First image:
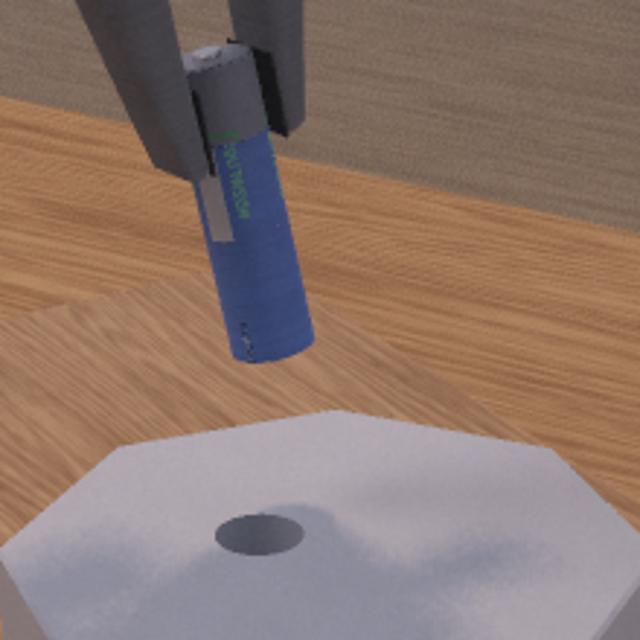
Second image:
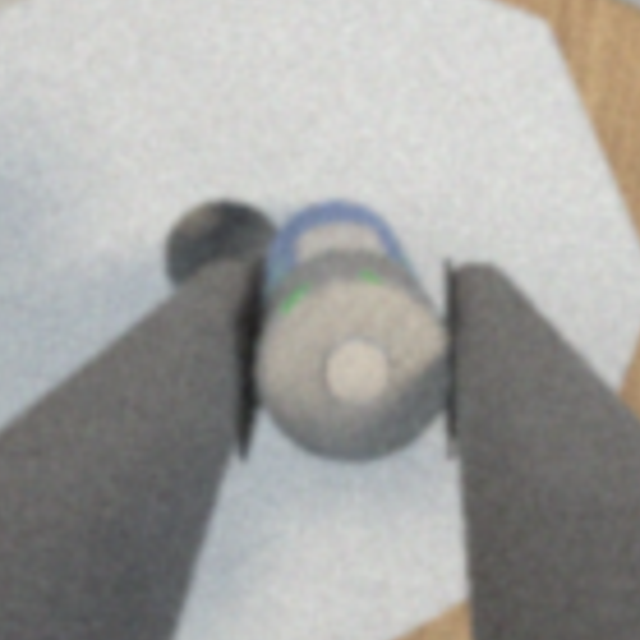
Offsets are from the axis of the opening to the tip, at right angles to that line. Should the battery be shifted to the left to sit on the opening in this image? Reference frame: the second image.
Yes
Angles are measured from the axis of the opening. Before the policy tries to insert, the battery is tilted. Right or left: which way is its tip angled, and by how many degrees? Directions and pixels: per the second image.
Right, 3.6 degrees
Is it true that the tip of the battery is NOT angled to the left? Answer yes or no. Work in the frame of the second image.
yes
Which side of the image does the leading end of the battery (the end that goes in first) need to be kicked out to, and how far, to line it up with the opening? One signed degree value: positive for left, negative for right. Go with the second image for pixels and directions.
3.6°
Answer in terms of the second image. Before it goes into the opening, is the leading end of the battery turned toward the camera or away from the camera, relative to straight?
away
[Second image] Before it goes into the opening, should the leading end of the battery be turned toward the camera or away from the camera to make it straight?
toward
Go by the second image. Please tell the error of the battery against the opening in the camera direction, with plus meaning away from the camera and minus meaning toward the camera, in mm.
-5.5 mm
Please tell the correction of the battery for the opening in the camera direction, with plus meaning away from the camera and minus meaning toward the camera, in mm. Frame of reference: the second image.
+5.5 mm
